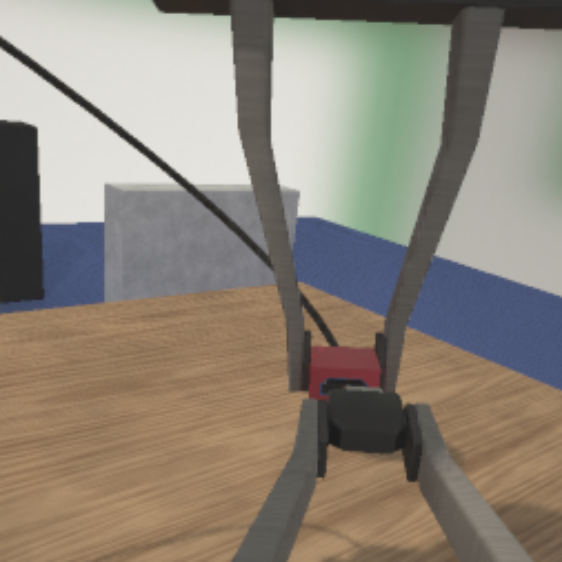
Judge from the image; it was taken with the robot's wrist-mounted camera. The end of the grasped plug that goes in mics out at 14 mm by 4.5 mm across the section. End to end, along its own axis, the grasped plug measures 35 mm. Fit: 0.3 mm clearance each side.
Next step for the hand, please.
Swing the grasped plug's back end 2 deg right, pivoting on its tip. Shift the grasped plug 5 mm left and 3 mm farther from the camera. Then guide it straight in.
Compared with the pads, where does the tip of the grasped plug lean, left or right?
Right
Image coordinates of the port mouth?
(344, 387)
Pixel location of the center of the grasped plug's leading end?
(362, 393)
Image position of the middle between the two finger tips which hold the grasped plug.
(363, 420)
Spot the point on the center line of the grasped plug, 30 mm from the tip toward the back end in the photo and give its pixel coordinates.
(366, 433)
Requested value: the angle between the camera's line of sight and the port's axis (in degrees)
20 deg
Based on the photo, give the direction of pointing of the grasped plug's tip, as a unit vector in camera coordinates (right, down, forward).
[0.05, -0.42, 0.90]
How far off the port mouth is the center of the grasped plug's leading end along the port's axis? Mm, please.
16 mm
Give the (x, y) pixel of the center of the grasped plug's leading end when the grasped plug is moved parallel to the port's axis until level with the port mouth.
(358, 375)
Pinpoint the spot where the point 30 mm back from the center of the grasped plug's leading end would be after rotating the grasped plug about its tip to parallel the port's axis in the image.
(371, 434)
